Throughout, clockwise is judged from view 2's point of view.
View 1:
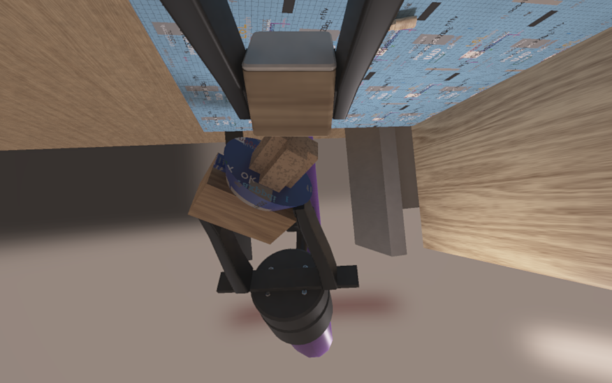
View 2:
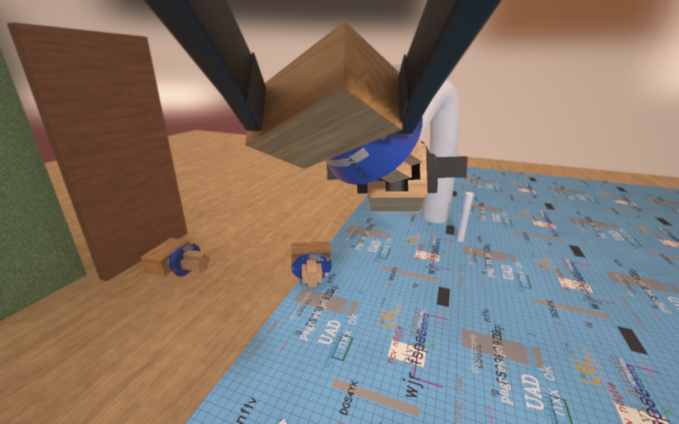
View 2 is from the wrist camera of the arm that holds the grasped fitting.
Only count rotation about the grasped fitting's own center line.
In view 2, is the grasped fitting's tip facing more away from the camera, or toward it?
Away
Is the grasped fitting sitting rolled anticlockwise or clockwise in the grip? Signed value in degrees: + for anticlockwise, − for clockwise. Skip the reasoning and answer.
0
